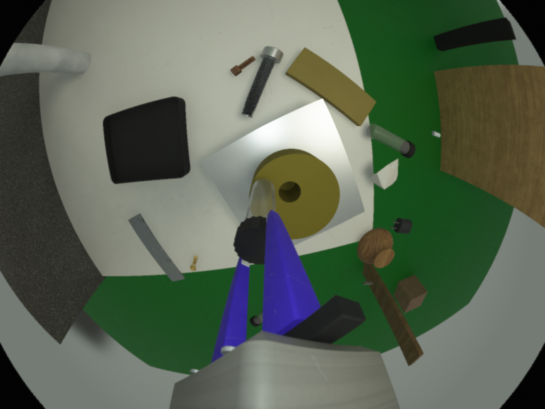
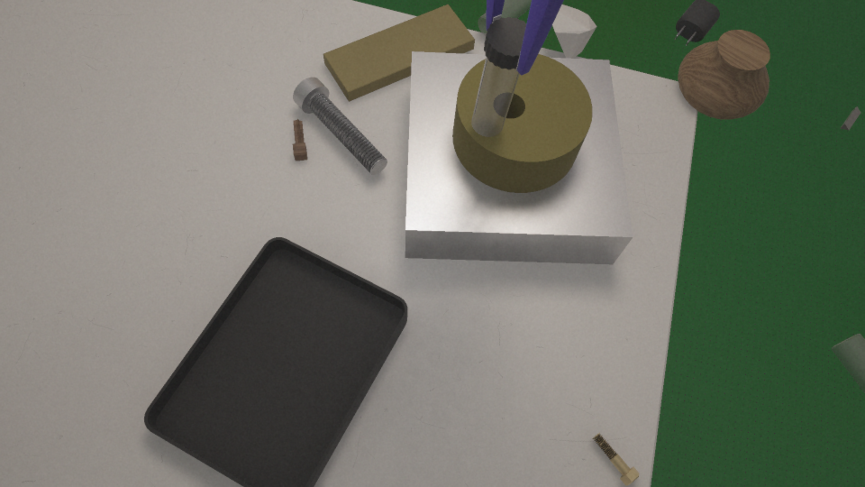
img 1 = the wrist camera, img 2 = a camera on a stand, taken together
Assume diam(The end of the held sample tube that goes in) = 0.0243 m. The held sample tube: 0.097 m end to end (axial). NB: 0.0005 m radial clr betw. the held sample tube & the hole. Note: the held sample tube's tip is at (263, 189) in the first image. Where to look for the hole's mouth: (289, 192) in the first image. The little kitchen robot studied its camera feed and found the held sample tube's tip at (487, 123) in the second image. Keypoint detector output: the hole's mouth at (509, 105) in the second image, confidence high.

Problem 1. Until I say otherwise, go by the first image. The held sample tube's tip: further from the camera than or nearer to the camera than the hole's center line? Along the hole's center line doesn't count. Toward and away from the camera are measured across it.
nearer

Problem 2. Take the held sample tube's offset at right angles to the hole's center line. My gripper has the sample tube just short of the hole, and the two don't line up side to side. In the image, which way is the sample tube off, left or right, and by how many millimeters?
Left, 27.7 mm

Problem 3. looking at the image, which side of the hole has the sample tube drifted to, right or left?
left
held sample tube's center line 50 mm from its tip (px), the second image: (498, 83)
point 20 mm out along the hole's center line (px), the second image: (513, 88)
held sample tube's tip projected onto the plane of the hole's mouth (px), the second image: (486, 128)

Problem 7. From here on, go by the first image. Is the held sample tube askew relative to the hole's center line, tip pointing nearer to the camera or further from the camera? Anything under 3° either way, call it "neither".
neither

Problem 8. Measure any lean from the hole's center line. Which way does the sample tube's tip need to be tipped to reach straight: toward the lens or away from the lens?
Away from the lens, by 2°.
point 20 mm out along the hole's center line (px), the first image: (292, 198)
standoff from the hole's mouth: 6.5 mm
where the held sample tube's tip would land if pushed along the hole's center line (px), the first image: (263, 187)
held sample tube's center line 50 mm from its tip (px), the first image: (261, 211)

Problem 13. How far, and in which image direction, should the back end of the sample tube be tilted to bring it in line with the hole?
2° to the right

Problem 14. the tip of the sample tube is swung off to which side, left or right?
right
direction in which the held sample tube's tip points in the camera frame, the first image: [0.00, -0.44, 0.90]
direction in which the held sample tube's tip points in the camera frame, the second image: [-0.07, 0.39, 0.92]

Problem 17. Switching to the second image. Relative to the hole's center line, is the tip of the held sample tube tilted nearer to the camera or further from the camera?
further

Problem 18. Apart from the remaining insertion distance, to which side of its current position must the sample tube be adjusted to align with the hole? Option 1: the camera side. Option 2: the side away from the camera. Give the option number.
2

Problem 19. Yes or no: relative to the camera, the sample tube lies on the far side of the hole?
No
